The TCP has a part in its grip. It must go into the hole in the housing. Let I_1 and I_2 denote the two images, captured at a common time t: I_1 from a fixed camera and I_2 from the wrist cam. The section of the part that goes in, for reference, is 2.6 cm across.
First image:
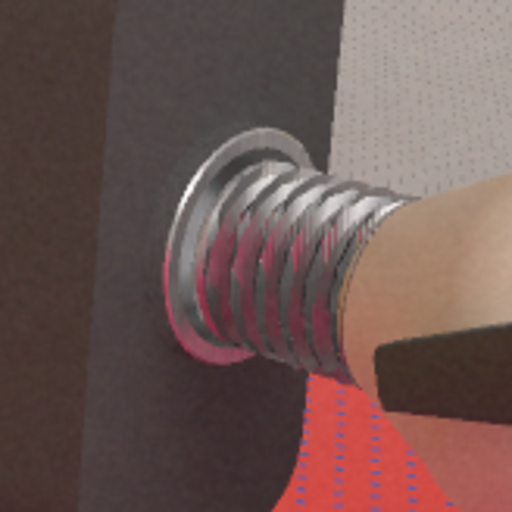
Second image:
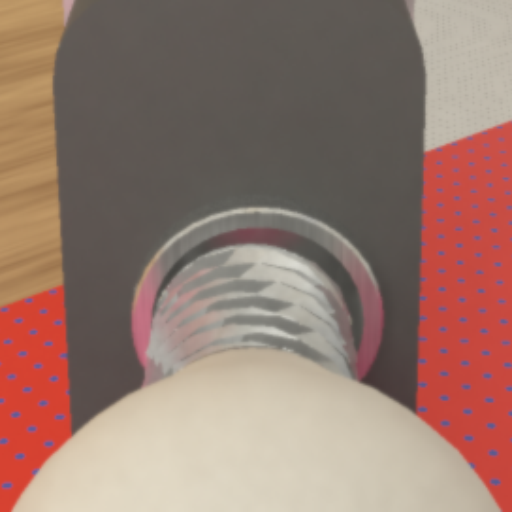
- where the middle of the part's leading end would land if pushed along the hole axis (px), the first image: (242, 249)
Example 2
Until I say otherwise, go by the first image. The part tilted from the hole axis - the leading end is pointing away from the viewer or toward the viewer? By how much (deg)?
0.0 deg
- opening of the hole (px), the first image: (247, 248)
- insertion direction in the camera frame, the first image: [-0.73, -0.25, 0.63]
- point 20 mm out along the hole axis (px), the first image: (365, 284)
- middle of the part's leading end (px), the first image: (250, 251)
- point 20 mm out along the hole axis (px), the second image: (260, 413)
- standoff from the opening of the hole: 1.4 mm
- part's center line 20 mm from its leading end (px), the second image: (252, 420)
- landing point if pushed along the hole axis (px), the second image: (250, 324)
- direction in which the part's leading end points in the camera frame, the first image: [-0.73, -0.25, 0.63]
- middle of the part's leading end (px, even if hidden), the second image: (250, 329)
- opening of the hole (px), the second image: (257, 324)
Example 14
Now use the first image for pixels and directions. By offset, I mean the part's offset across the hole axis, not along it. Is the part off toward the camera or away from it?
toward
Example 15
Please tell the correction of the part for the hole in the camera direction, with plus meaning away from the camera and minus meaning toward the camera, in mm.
+0.9 mm
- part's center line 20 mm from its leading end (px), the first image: (369, 287)
